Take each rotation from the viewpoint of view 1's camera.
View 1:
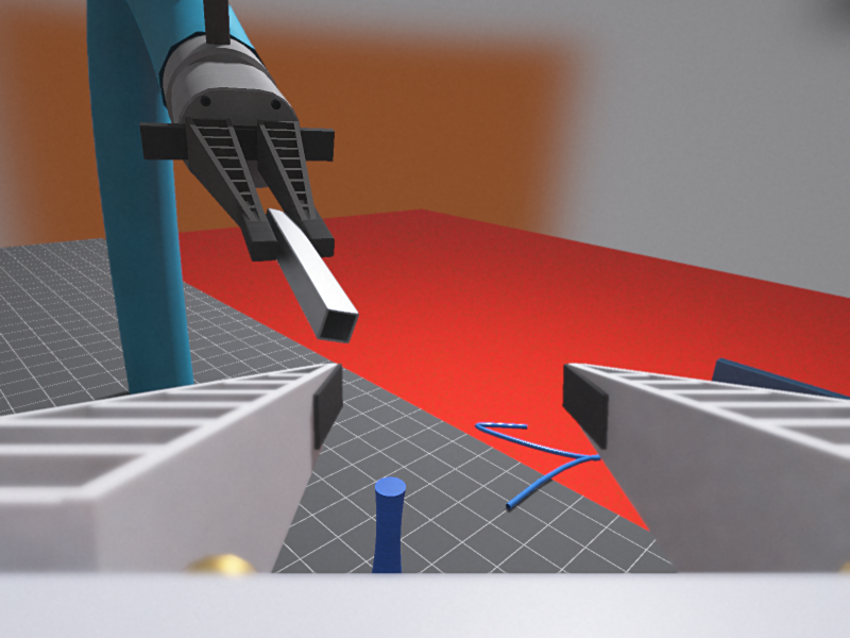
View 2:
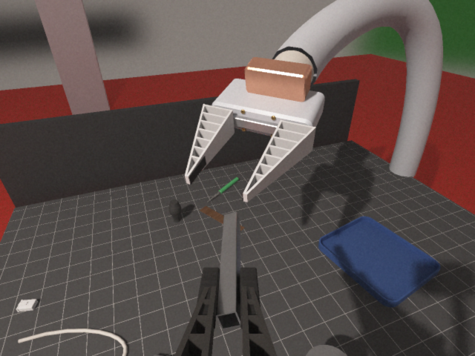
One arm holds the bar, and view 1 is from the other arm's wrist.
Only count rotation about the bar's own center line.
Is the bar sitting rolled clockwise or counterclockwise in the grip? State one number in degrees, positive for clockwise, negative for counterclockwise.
+16.5
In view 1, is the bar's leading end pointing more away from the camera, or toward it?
toward
